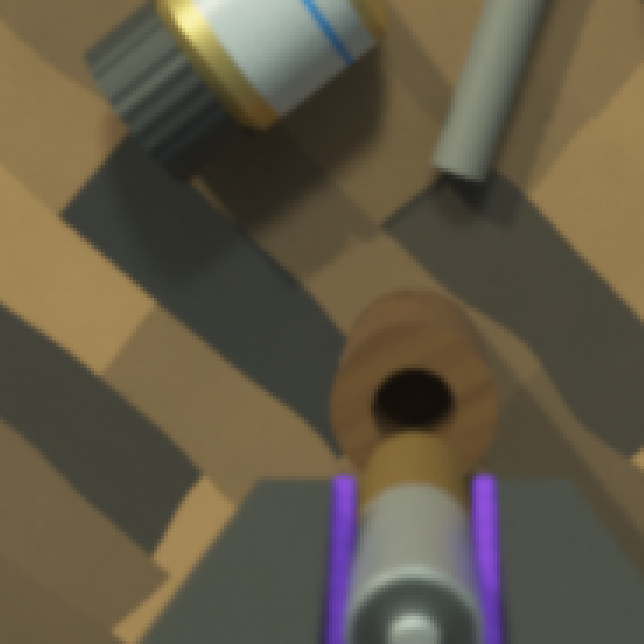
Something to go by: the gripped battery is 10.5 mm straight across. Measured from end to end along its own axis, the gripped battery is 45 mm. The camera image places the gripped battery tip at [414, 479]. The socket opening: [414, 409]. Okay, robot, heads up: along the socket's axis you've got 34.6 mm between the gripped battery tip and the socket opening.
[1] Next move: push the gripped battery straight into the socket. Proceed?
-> Yes. It's lined up and straight, so guide it straight in.

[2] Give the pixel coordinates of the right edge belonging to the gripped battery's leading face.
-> [461, 479]

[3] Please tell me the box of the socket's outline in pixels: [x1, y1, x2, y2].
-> [371, 366, 456, 450]

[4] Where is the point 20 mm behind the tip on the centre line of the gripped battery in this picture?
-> [414, 537]

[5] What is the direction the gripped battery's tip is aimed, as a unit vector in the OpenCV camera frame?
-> [0.00, -0.32, 0.95]

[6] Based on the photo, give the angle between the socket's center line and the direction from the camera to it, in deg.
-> 12

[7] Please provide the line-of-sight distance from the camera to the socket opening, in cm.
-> 16.9 cm

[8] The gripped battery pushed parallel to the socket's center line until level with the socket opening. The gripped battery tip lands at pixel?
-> [414, 409]

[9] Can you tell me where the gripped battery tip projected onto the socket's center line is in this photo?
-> [414, 479]
